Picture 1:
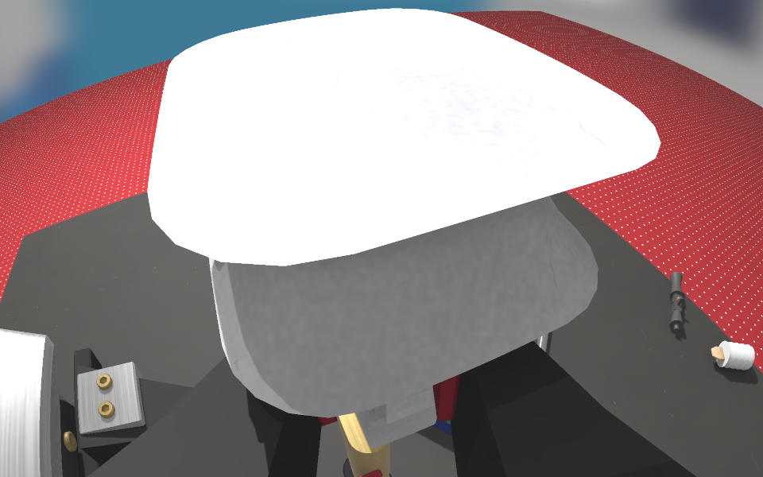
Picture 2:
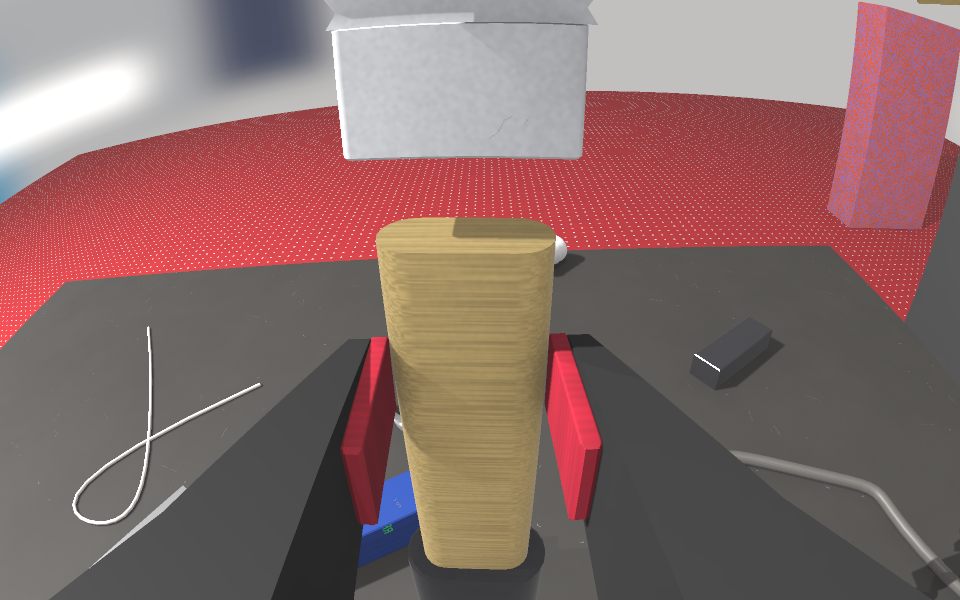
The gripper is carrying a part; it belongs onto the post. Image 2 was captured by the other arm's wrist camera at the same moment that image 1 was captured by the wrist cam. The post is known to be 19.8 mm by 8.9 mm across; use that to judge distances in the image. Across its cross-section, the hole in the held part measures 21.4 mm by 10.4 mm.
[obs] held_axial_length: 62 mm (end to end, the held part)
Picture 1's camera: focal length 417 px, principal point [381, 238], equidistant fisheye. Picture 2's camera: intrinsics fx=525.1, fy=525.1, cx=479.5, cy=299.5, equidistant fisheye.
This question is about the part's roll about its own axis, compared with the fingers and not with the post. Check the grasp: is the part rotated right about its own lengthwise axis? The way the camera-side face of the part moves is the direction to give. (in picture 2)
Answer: Yes
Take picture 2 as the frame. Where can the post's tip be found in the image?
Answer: [465, 234]
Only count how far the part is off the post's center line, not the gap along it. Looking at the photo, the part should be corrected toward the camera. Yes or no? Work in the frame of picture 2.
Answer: Yes
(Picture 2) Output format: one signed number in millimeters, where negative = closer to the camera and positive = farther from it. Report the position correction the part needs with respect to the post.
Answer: -5
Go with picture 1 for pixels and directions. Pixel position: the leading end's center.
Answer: [380, 384]
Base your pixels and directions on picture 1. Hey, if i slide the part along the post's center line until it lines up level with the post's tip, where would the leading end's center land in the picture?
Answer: [380, 403]
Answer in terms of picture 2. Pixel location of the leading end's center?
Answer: [465, 140]
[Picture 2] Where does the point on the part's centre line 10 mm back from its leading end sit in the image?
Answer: [462, 51]
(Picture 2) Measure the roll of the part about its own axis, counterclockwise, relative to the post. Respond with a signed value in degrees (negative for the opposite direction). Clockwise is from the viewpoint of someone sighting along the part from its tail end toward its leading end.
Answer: 0
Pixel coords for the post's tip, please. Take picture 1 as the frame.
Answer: [359, 411]
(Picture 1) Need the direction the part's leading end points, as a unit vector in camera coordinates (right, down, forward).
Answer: [0.02, 0.73, 0.68]
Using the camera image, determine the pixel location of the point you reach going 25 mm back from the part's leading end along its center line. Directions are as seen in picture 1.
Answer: [376, 307]
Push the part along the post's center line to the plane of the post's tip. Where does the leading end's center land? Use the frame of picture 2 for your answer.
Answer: [466, 215]
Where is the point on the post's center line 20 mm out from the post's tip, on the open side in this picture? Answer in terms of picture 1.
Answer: [352, 366]
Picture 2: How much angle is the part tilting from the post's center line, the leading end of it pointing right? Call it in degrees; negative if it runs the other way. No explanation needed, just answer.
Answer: 0
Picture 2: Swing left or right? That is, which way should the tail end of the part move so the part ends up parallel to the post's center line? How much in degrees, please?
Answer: 0°
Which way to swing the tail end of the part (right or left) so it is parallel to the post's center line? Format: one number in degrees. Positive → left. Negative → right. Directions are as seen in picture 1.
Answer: 0
